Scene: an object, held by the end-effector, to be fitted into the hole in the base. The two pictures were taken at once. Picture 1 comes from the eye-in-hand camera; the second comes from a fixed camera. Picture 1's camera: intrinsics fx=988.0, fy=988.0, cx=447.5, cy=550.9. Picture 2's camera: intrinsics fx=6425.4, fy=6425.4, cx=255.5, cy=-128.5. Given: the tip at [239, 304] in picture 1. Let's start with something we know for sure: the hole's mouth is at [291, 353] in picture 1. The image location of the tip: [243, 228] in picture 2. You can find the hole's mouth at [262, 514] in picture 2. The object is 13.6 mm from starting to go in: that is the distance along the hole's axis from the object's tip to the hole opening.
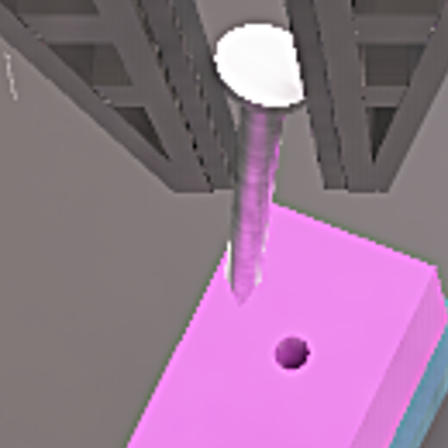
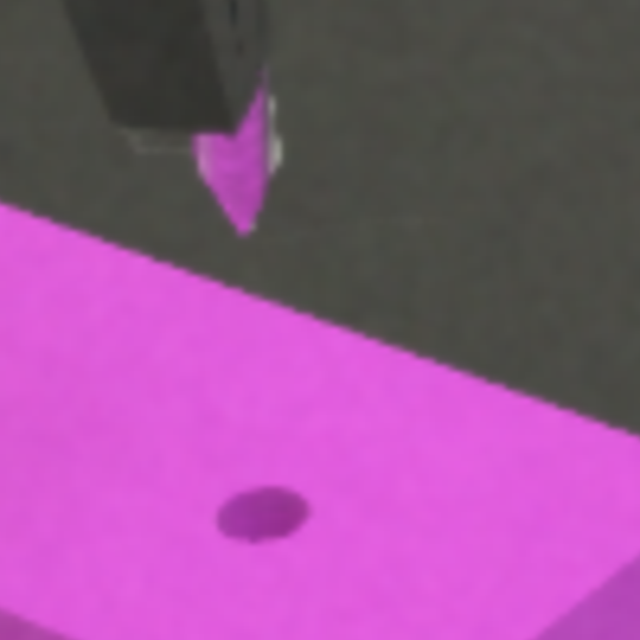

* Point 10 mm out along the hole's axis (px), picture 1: [268, 320]
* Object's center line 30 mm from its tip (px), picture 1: [265, 88]
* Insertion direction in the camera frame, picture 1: [0.10, 0.16, 0.98]
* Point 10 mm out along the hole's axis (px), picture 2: [232, 323]
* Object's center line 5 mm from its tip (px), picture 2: [237, 159]
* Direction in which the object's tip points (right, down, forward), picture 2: [0.05, 0.63, 0.78]
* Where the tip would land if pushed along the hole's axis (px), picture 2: [284, 488]
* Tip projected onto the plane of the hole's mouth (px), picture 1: [274, 350]
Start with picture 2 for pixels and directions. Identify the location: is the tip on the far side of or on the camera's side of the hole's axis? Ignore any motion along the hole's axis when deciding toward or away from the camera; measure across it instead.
Far side
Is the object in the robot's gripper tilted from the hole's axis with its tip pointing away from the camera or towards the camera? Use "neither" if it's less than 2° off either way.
Away
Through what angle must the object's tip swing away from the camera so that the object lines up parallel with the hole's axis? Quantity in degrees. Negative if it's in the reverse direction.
-23
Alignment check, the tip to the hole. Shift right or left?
Left
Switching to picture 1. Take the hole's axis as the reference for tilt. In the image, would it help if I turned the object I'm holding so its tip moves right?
Yes
